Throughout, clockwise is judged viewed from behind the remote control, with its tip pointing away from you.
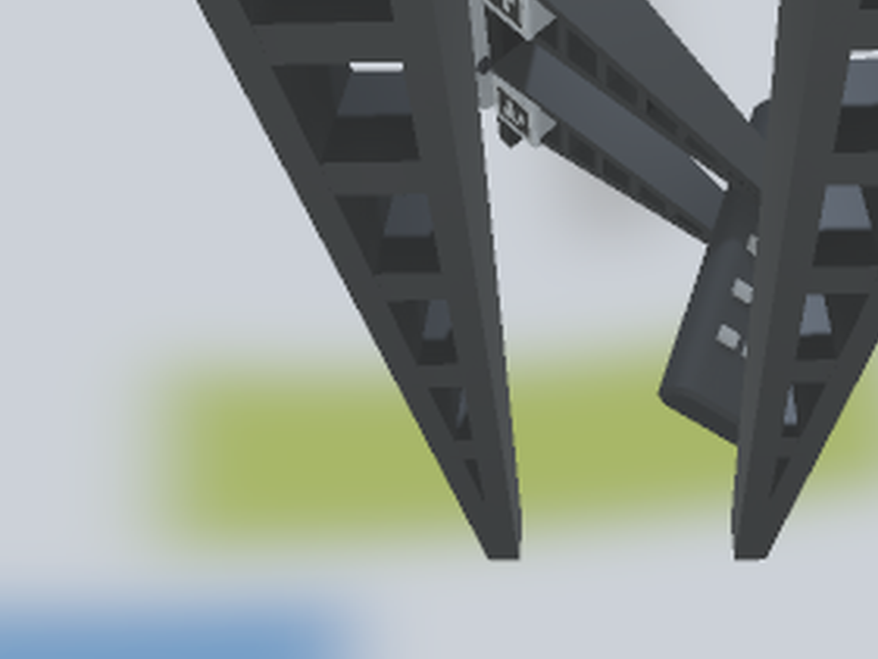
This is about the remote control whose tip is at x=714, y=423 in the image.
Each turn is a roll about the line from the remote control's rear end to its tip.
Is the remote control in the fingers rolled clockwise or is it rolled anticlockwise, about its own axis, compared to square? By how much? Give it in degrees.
Anticlockwise, 32°
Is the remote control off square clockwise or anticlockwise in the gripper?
Anticlockwise
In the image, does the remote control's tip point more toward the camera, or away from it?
Toward
